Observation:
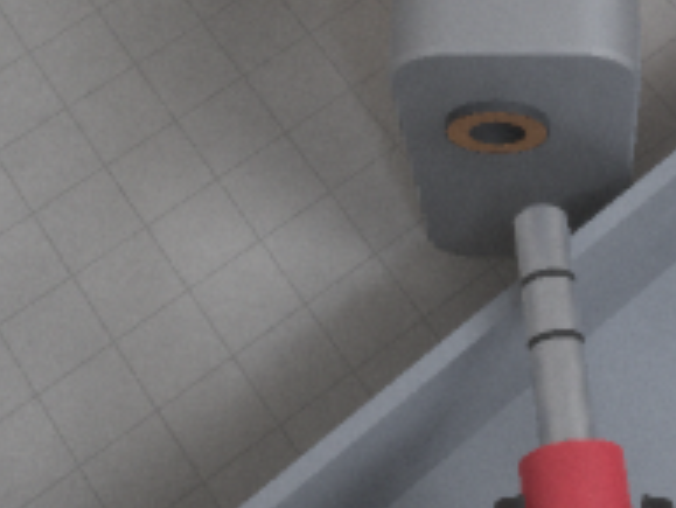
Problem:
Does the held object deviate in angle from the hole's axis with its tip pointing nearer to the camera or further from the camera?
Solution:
Further
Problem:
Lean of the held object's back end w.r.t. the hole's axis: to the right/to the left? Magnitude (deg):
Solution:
Right, 6.8°
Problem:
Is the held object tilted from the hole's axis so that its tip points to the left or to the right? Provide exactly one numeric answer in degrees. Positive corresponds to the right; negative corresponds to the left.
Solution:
-6.8
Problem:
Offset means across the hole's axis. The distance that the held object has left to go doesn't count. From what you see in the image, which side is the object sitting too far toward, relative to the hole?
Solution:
The right
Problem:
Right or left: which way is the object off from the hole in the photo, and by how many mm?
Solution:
Right, 5.2 mm
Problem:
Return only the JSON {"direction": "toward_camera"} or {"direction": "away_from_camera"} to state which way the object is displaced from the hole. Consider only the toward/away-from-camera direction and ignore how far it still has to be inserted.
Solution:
{"direction": "away_from_camera"}
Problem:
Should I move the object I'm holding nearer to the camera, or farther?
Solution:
I should move it nearer.
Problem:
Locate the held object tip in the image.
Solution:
(539, 212)
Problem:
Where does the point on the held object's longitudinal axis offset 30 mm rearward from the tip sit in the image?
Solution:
(570, 459)
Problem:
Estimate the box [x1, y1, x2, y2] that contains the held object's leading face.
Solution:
[521, 203, 557, 222]
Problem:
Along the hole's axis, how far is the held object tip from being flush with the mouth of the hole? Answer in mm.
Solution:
7.0 mm
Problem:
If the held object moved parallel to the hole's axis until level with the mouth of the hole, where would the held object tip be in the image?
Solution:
(539, 158)
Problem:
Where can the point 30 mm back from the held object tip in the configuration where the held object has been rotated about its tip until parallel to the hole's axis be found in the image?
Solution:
(536, 473)
